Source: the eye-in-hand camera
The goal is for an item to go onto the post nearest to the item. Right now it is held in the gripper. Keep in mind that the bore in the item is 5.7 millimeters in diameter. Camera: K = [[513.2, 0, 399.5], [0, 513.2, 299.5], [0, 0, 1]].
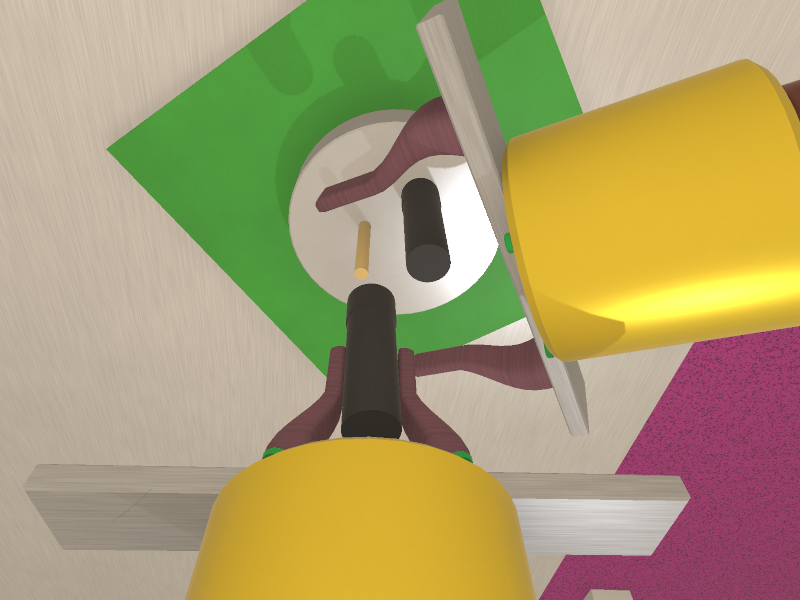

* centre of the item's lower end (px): (371, 302)
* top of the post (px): (361, 274)
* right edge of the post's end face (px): (368, 274)
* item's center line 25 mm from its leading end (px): (371, 353)
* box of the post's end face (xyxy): [354, 268, 368, 279]
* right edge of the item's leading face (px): (395, 303)
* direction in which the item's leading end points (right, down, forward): [-0.05, -0.58, 0.81]
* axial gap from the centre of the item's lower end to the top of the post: 24.3 mm
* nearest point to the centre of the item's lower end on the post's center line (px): (358, 314)
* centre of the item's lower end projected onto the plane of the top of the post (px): (372, 263)
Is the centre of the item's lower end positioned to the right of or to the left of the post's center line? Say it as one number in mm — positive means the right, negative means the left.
4.1
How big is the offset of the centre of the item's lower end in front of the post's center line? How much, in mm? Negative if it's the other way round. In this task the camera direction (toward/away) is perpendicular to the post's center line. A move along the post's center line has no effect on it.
4.9
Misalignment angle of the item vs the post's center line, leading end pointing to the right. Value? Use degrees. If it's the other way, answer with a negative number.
-1
